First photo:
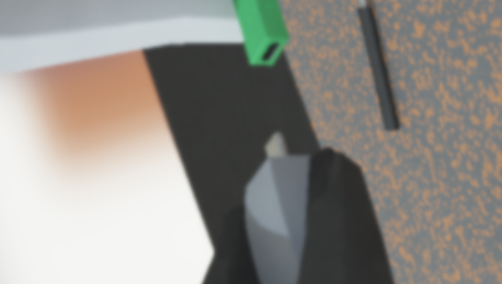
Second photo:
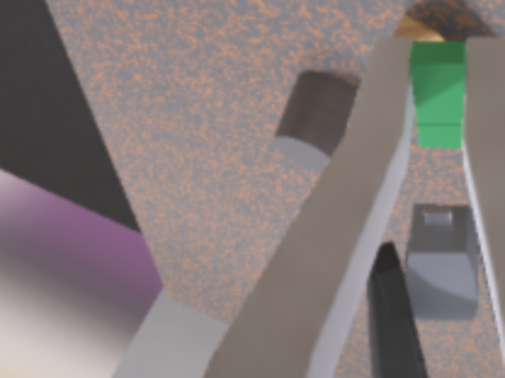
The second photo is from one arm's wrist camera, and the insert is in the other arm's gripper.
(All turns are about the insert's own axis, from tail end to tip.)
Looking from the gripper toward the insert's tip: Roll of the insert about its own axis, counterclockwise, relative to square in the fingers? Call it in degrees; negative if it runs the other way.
+23
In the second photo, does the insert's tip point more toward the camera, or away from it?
Toward
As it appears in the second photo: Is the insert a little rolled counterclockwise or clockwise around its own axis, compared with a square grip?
Clockwise
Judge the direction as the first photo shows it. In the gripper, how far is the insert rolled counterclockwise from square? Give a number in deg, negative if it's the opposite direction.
+23
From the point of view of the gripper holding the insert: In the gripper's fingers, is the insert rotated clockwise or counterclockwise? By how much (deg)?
Counterclockwise, 23 degrees
